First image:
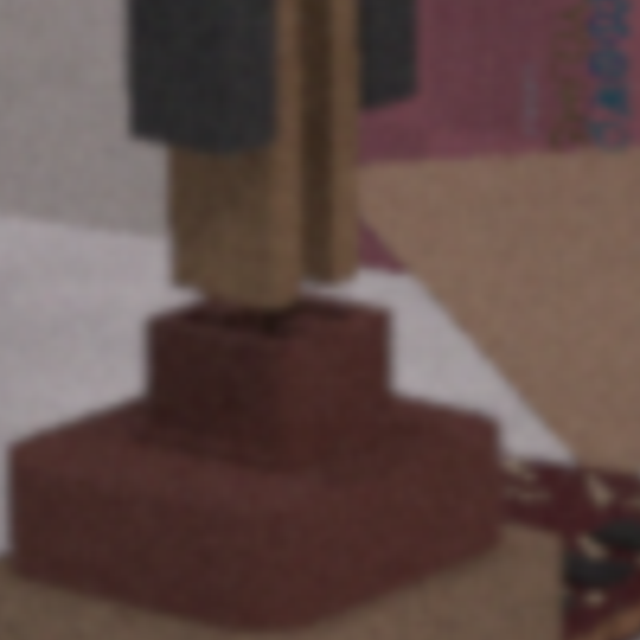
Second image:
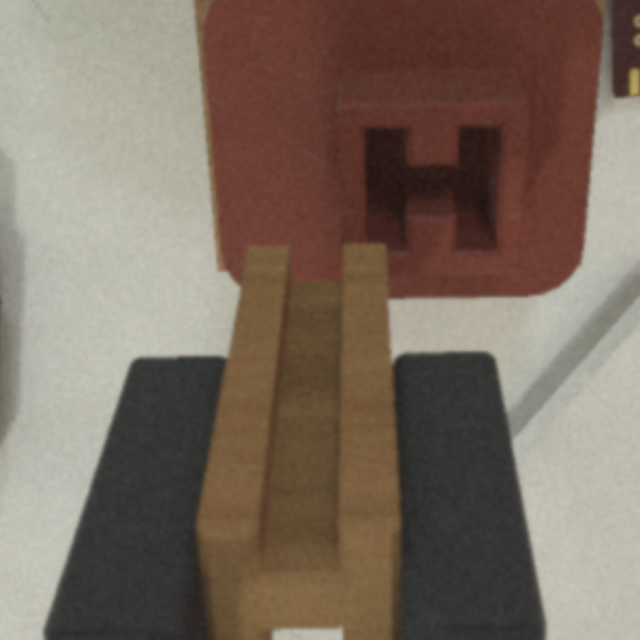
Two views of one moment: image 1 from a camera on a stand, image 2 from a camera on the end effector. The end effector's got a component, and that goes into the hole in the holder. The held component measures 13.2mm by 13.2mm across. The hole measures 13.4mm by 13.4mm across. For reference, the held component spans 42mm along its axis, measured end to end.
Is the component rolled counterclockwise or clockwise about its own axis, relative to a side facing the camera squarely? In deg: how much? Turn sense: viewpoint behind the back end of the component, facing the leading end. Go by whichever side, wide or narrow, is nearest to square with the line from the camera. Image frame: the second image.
5 degrees counterclockwise

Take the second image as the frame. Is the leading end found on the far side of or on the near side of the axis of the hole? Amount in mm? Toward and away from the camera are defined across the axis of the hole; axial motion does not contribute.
8 mm to the far side

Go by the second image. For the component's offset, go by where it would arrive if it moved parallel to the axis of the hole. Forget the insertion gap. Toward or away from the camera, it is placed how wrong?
Too far away from the camera

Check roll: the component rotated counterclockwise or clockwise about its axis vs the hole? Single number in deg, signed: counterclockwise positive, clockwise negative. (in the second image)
0

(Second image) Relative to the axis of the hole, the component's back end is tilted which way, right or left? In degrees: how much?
0 degrees

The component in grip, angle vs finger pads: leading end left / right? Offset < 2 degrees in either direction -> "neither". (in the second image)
neither

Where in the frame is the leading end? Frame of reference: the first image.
[263, 286]

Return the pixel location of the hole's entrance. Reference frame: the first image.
[268, 312]

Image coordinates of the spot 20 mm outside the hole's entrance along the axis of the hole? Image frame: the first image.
[266, 118]

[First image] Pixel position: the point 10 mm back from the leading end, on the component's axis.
[262, 187]

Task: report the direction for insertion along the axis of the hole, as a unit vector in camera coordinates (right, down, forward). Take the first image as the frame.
[-0.01, 0.93, 0.37]

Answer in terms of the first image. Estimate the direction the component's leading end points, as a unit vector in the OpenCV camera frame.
[-0.01, 0.93, 0.37]

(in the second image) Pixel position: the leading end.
[319, 302]

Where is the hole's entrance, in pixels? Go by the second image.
[432, 193]

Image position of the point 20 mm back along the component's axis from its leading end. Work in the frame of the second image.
[313, 418]

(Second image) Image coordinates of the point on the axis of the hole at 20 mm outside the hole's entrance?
[444, 287]

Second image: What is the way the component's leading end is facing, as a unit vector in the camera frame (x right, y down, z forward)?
[-0.01, -0.50, 0.87]

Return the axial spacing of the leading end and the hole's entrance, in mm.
7

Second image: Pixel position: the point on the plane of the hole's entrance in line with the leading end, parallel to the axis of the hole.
[321, 270]

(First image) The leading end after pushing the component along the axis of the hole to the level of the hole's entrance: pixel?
[264, 352]
